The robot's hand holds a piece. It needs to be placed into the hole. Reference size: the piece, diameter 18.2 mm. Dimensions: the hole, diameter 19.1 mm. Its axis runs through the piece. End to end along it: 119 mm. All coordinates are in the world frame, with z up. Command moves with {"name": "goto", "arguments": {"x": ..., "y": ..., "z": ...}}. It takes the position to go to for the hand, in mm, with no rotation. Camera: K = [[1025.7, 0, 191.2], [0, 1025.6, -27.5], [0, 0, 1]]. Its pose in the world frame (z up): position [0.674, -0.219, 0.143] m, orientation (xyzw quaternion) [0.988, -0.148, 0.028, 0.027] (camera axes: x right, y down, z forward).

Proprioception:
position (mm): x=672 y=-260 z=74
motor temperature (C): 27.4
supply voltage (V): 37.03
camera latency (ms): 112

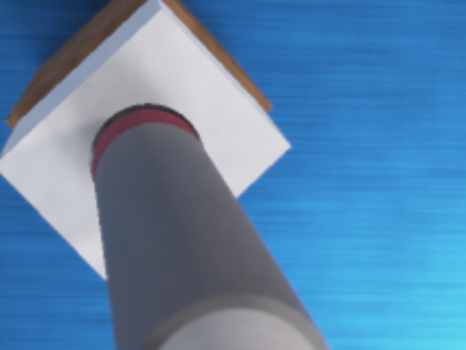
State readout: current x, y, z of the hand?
x=672 y=-260 z=74
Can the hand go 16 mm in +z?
{"name": "goto", "arguments": {"x": 672, "y": -260, "z": 90}}
